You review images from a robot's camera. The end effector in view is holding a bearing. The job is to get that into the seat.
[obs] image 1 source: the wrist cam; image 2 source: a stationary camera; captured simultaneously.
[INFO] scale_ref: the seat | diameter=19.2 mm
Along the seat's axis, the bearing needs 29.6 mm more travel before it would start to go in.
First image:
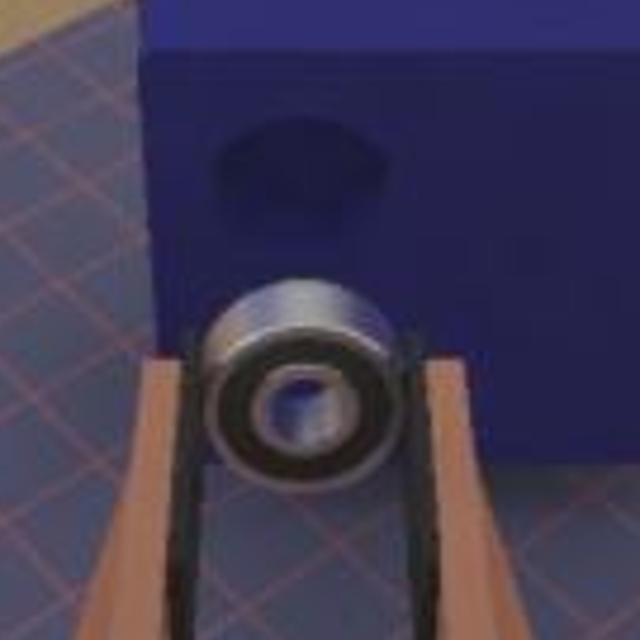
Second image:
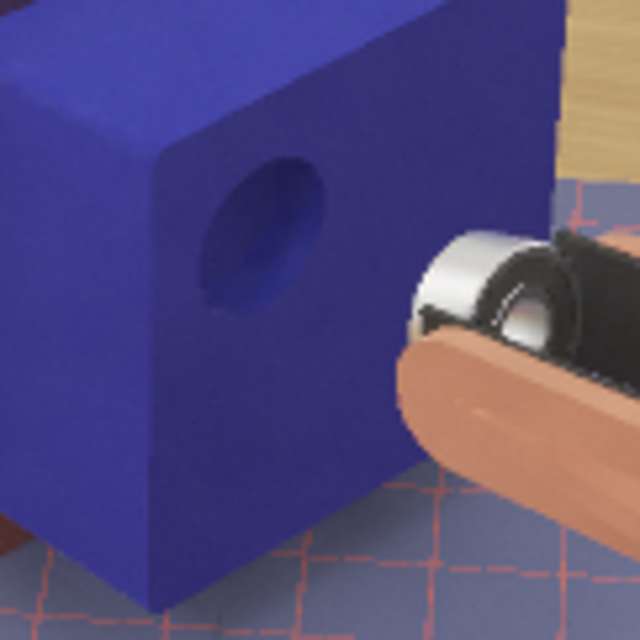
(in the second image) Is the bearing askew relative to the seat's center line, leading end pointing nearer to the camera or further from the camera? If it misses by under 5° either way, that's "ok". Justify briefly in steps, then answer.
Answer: If it were straight, the bearing would be seen about 58° from end-on
It's seen about 51° from end-on
Its rear end leans 58 - 51 = 7° nearer to the camera, so its leading end points further from the camera
=> further
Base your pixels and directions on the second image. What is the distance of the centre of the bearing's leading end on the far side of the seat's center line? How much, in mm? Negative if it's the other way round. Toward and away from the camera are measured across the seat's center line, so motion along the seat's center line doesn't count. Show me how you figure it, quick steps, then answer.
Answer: The second image: leading end at [470, 317], seat at [262, 238]
The first image: leading end at [301, 367], seat at [302, 188]
Let g be the gap along the axis, d the offset away from the second image's camera, and s the offset downward in the second image
s ≈ -3.4 mm
In the second image it looks 22.3 mm out along the axis: 0.82 g + 0.58 d = 22.3
In the first image it looks 0.0 mm across the axis (right is positive): 0.73 d - 0.68 s = 0.0
Solving: g = 29.4 mm, d = -3.2 mm
=> -3.2
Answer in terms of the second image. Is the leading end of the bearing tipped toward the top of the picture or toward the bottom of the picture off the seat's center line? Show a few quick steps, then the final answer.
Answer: Leading end at [470, 317]
10 mm back along its center line: [548, 336]
If it were straight, that would be at [545, 359]
The difference has a component of 20.5 px toward the top of the picture
At about 9.99 px/mm, that's 20.5 / 9.99 = 2.1 mm
Its rear end leans asin(2.1 / 10) = 12° that way, so its leading end points toward the bottom of the picture
=> down
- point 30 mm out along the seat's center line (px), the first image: [301, 404]
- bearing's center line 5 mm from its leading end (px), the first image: [303, 398]
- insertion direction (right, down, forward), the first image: [0.00, -0.67, 0.74]
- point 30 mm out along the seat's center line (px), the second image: [472, 356]
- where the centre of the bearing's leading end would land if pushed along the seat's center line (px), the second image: [262, 202]
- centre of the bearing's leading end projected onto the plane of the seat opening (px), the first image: [301, 154]
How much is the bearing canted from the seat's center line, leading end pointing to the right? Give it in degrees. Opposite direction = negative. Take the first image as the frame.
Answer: -2
